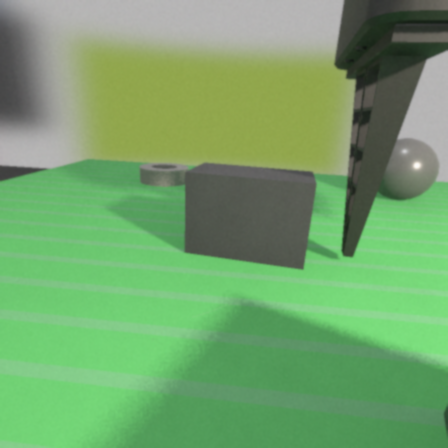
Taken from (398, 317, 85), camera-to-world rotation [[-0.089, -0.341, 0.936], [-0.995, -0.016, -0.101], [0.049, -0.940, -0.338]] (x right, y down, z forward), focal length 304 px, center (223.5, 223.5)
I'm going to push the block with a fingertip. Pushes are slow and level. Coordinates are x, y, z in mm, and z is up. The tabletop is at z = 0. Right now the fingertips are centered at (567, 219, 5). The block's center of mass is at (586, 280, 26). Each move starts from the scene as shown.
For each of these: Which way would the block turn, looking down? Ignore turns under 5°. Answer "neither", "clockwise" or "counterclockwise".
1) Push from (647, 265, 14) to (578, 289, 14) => counterclockwise
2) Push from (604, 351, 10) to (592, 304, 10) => neither
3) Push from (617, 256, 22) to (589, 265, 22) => clockwise
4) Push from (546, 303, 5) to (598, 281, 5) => clockwise
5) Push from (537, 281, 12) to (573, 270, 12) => counterclockwise
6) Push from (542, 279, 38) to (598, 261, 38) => counterclockwise
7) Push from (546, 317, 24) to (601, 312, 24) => clockwise
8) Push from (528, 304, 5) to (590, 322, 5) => clockwise
